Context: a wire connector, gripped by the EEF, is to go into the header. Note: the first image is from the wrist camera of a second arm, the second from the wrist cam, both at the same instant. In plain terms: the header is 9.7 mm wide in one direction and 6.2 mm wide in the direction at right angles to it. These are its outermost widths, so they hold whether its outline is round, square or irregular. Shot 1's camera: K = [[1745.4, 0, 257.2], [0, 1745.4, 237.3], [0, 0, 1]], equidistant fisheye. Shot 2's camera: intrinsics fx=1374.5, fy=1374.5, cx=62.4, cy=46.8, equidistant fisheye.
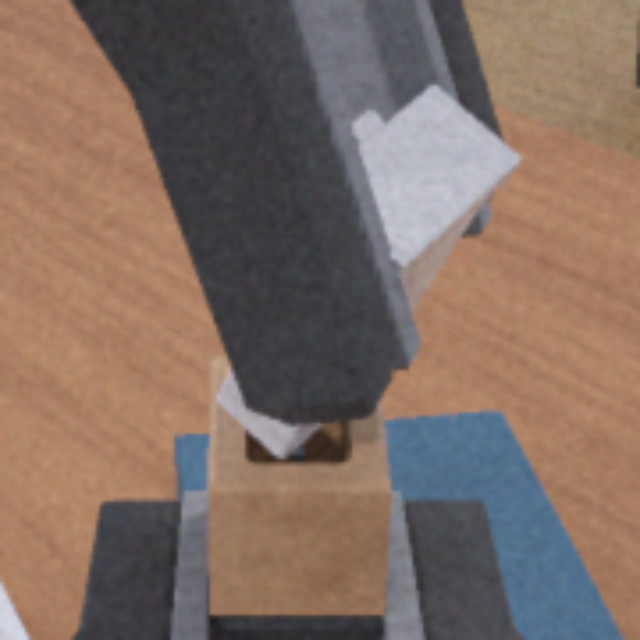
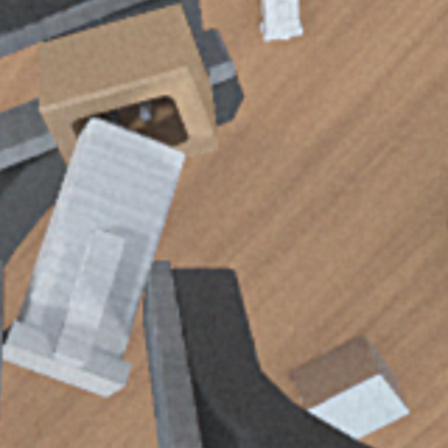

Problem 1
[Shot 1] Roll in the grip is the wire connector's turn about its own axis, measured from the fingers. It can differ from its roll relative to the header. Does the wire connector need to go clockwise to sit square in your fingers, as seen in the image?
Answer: No

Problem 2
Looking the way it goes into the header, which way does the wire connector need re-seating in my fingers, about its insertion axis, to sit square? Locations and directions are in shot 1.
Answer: Counterclockwise

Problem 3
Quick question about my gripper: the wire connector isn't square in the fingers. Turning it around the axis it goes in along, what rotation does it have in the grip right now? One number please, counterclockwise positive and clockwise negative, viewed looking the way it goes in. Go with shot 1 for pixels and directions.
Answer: -12.7°

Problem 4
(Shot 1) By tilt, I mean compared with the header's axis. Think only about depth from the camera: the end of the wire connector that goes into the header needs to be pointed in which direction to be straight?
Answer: Toward the camera

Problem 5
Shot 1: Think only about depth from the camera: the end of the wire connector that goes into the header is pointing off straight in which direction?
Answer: Away from the camera

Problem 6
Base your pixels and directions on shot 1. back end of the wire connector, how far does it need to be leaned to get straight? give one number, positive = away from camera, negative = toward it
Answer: +25.3°

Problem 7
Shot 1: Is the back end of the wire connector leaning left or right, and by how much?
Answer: Right, 16.1°

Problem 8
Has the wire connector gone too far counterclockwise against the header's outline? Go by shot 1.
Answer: No
